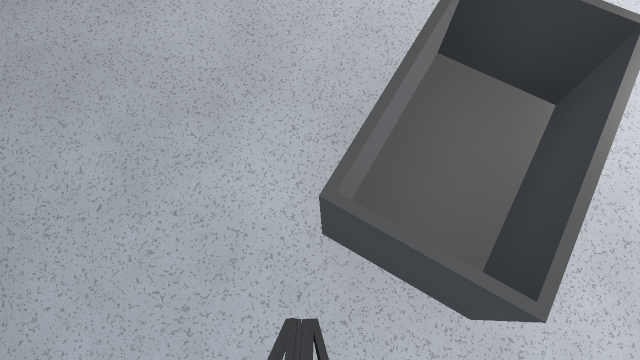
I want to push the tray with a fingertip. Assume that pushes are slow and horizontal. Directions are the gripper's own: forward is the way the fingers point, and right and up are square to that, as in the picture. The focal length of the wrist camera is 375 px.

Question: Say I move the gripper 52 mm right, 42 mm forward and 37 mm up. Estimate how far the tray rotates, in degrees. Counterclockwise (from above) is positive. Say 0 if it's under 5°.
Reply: 0

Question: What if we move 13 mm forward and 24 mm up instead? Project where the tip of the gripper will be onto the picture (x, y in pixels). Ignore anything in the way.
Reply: (302, 251)
